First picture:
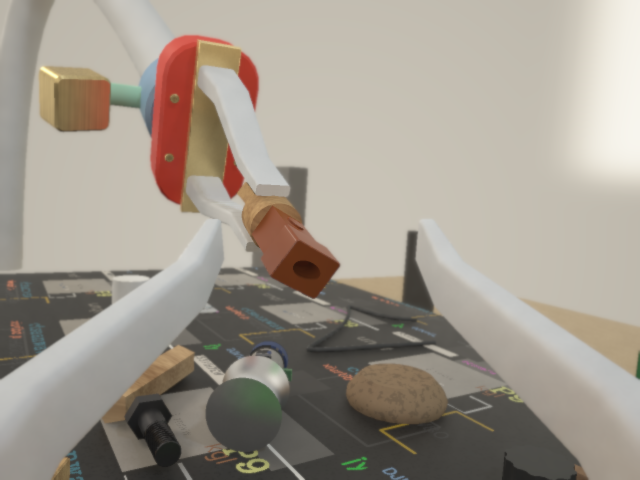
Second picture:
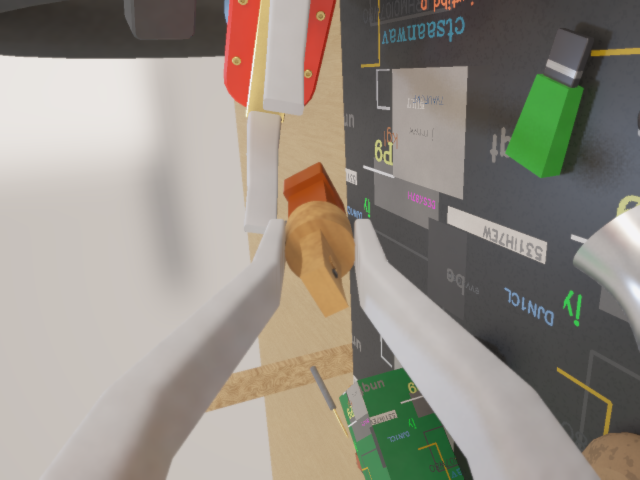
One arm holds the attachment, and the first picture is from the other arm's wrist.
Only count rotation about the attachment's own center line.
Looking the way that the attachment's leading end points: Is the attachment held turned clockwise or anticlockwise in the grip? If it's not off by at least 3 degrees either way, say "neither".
Anticlockwise
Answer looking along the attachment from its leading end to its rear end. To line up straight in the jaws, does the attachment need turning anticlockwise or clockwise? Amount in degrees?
27 degrees anticlockwise
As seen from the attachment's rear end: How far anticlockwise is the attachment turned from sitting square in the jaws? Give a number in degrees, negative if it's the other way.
27
